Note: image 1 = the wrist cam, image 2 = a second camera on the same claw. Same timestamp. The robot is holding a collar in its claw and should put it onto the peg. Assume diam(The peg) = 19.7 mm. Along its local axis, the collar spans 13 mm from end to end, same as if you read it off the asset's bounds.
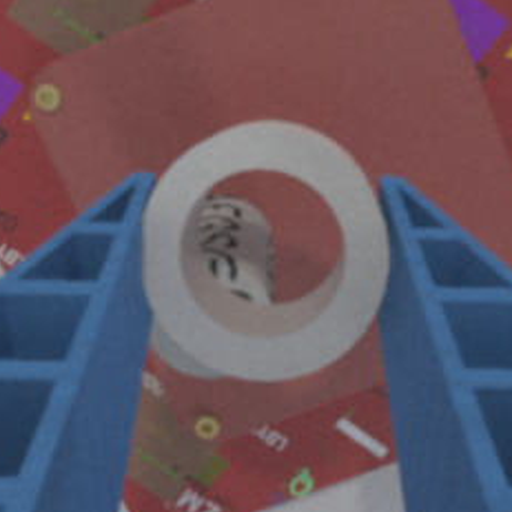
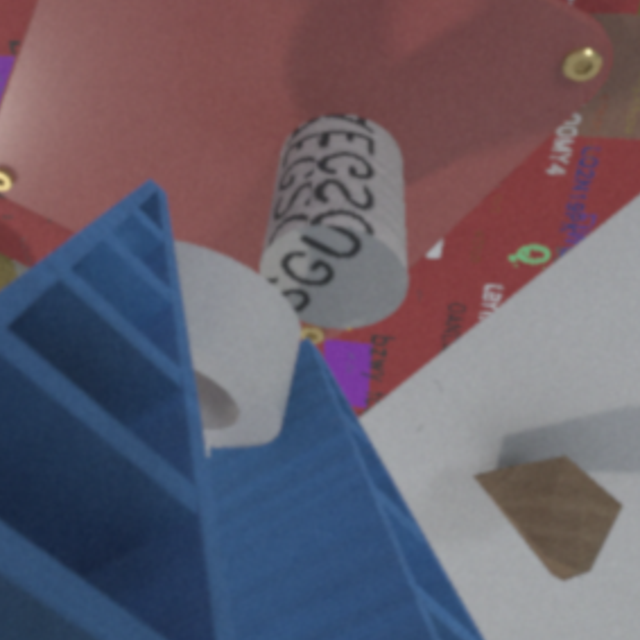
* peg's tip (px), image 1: (208, 319)
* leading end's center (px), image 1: (270, 230)
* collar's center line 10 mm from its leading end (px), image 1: (263, 248)
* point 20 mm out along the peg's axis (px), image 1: (193, 407)
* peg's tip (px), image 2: (331, 279)
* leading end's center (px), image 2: (190, 305)
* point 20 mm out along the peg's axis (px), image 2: (322, 410)
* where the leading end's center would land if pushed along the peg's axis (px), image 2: (197, 278)
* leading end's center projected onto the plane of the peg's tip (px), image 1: (270, 216)
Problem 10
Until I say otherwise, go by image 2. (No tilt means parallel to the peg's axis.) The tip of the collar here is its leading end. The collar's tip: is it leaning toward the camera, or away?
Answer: toward
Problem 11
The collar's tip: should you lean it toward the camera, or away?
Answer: away
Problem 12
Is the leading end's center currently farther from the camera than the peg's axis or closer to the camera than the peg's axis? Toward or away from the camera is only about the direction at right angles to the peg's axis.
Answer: farther
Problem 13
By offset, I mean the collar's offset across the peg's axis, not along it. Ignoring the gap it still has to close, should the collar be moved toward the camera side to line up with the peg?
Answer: Yes
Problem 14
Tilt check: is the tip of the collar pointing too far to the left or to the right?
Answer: right
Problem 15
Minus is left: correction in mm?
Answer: 18.3 mm
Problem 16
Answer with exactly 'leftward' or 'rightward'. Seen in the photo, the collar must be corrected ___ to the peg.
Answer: rightward
